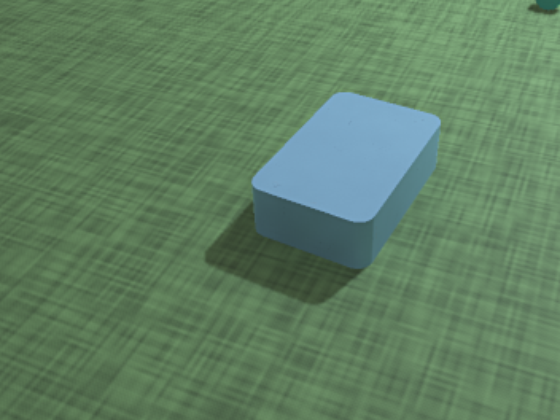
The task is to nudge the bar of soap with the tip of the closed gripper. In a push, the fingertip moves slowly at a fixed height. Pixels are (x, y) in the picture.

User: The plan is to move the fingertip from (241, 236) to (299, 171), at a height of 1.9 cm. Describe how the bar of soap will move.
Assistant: It slides, and turns clockwise by about 20° (seen from above).
